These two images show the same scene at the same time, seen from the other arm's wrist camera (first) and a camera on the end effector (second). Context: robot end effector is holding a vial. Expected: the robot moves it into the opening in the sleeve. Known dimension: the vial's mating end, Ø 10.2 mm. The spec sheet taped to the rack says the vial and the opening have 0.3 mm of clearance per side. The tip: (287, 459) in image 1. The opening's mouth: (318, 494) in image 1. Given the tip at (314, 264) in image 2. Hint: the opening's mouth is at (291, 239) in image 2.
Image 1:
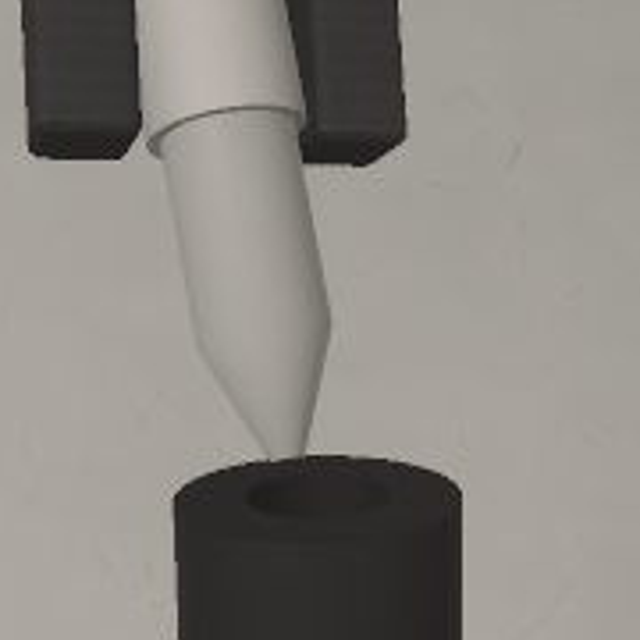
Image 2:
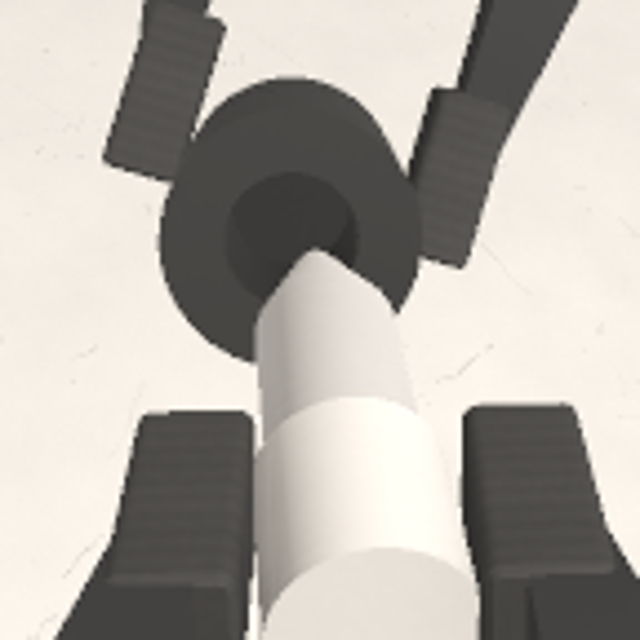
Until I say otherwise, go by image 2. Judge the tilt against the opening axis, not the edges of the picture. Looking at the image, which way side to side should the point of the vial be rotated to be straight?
Right

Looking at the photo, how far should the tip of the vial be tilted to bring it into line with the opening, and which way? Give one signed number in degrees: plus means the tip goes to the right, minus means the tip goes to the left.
4°

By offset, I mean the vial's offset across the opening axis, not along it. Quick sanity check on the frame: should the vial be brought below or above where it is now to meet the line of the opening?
Above

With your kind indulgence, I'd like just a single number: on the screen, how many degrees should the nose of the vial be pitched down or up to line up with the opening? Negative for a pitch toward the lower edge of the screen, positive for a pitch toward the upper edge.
-20°

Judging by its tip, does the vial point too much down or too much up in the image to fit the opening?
up

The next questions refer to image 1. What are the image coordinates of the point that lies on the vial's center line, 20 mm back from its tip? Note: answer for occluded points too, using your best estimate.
(238, 194)

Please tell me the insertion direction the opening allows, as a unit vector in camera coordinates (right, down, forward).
[0.01, 0.98, 0.20]

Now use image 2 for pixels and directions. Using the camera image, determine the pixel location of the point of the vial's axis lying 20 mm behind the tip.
(341, 429)

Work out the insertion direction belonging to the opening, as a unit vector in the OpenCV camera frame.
[-0.07, -0.03, 1.00]

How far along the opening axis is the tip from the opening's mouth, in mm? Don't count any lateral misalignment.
2 mm

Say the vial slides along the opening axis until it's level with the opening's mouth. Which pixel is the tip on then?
(314, 257)

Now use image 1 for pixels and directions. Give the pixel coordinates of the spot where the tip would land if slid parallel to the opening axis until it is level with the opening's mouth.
(288, 491)

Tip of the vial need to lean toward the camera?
No

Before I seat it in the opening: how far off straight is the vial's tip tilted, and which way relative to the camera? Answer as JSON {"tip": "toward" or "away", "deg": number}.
{"tip": "toward", "deg": 18}
